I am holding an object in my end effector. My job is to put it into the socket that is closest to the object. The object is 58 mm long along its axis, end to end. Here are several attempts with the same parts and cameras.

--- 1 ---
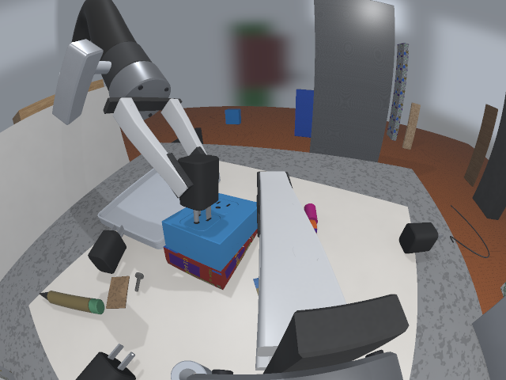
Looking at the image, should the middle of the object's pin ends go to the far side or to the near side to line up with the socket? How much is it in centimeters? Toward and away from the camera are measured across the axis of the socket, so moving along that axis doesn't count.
0.0 cm
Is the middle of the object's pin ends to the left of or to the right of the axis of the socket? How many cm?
0.0 cm
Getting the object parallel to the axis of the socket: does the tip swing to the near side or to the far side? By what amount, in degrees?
0°
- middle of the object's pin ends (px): x=200, y=218
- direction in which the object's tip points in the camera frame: [-0.07, 0.93, 0.35]

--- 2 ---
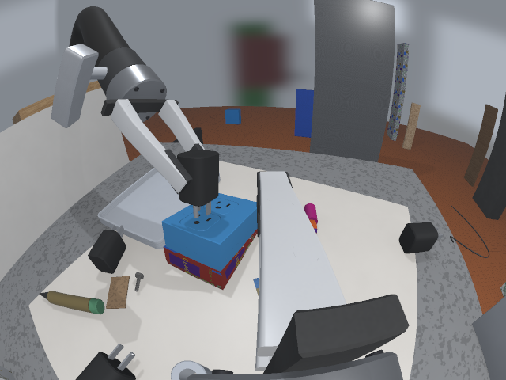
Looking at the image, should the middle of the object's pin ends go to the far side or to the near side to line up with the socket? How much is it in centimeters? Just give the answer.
0.0 cm
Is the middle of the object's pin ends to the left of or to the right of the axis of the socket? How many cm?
0.0 cm
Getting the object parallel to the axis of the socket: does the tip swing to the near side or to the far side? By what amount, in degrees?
0°
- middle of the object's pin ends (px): x=200, y=214
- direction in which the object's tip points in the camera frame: [-0.07, 0.93, 0.36]

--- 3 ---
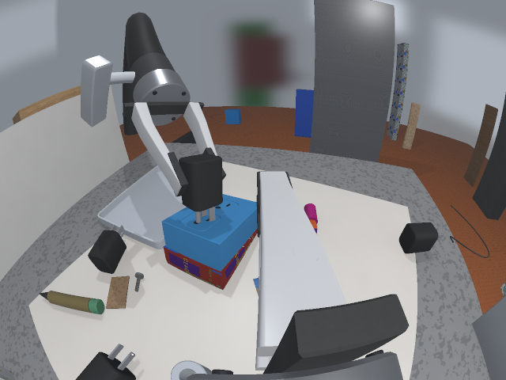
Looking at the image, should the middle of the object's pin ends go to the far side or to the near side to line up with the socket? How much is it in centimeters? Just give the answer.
0.5 cm to the far side
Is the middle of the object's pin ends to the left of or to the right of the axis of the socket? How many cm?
0.3 cm right
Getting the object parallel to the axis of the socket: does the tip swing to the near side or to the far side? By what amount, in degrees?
1° to the far side
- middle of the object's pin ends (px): x=203, y=220
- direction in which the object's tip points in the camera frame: [-0.03, 0.94, 0.34]
